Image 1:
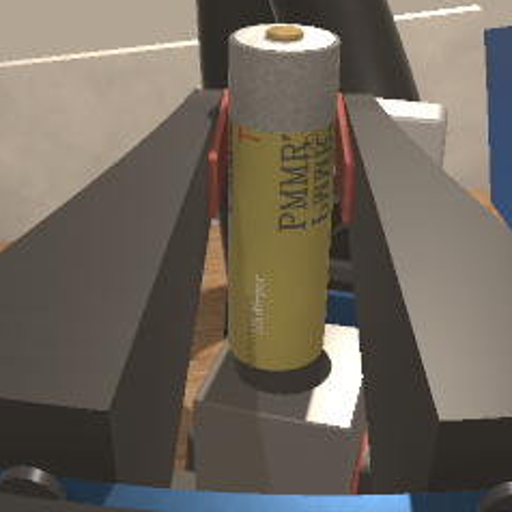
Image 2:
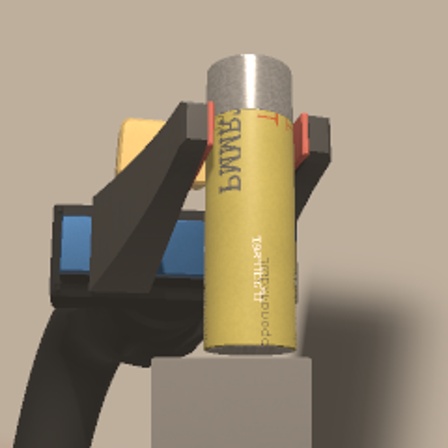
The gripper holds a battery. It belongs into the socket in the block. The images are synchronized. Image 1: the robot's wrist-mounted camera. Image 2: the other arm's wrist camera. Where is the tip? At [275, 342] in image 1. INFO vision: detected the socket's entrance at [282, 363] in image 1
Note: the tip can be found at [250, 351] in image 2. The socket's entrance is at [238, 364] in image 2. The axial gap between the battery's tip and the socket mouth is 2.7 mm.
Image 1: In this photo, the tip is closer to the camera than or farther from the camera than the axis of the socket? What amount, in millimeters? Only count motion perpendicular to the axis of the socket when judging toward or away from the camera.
Farther, 4.1 mm
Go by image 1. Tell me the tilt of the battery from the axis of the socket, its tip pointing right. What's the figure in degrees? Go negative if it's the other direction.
0
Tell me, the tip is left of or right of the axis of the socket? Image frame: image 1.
Left
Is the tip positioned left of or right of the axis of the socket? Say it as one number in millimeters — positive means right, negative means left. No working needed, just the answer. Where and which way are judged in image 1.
-1.6
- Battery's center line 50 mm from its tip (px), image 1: [281, 135]
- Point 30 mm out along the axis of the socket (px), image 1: [287, 247]
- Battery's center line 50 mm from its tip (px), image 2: [249, 145]
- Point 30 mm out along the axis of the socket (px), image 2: [238, 239]
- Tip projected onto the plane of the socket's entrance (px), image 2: [250, 363]
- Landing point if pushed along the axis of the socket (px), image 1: [275, 352]
